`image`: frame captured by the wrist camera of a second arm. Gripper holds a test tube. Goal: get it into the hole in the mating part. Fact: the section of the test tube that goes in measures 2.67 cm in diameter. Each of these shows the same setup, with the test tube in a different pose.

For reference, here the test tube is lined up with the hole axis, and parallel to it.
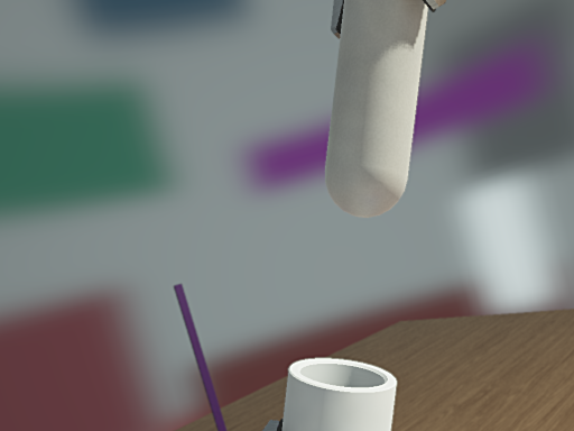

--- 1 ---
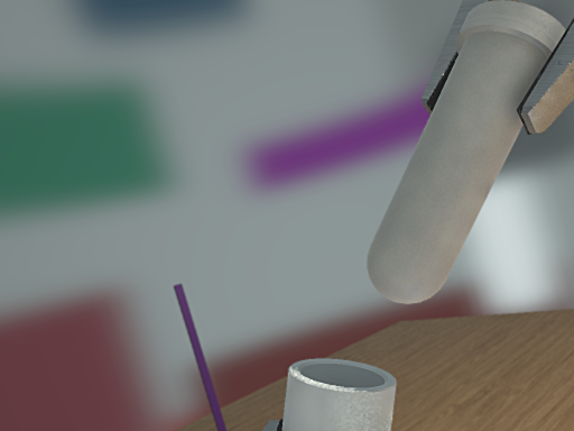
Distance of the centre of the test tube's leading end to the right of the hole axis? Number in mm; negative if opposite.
13

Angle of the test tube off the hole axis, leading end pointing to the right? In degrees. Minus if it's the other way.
-18

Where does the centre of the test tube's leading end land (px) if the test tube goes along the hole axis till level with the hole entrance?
[380, 376]

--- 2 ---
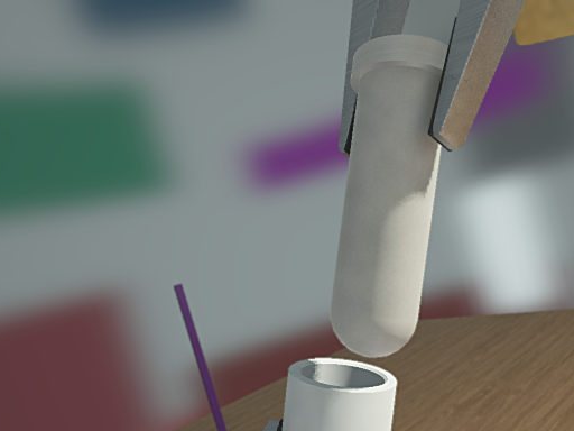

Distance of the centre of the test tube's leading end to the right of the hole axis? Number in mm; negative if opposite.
7

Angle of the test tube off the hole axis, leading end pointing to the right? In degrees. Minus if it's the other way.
-1

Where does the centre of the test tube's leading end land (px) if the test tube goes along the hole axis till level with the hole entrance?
[364, 382]

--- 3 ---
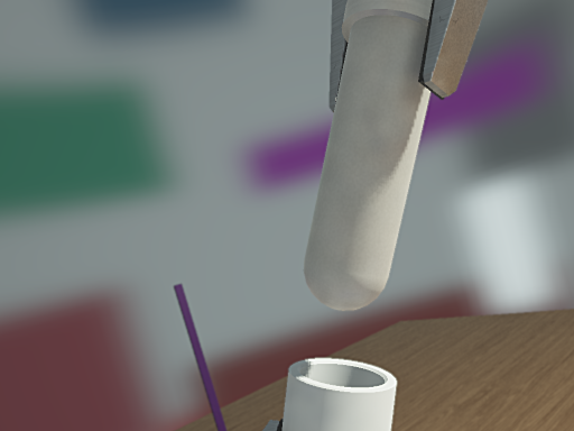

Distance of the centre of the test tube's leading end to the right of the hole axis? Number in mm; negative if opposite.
-4

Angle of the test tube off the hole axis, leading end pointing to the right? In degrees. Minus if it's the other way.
-6

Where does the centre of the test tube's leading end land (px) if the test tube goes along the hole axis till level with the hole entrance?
[329, 374]

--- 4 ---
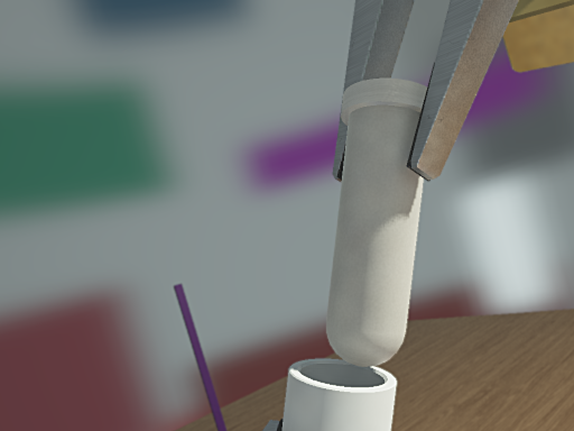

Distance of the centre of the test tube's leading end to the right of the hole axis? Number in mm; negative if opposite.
6

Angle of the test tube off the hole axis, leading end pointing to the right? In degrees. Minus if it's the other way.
0

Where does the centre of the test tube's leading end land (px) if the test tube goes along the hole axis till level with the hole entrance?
[360, 372]

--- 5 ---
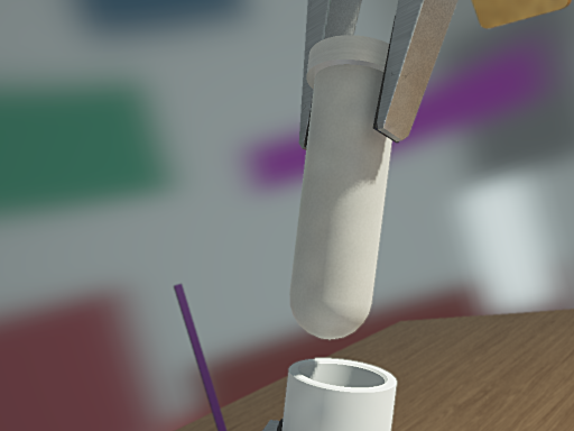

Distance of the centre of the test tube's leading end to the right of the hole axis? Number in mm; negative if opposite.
-7

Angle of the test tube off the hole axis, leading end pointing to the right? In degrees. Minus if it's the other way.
0

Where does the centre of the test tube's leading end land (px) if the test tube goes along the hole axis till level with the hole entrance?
[321, 371]

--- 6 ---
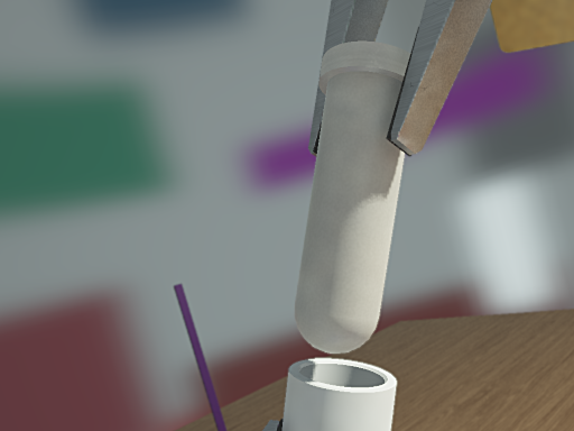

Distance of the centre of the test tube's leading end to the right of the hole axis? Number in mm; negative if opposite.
-5

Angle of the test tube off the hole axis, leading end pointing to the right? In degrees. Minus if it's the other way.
-2

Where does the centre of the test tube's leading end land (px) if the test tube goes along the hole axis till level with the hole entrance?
[327, 375]

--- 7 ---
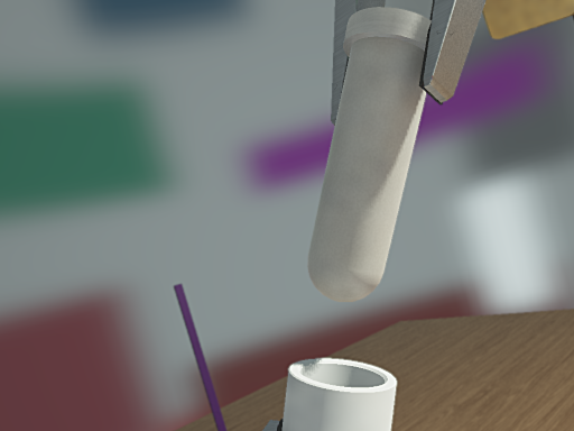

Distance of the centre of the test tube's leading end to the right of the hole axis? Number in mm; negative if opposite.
-5

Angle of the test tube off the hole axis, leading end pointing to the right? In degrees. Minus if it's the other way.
-6

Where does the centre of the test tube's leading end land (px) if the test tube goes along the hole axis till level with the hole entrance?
[330, 363]
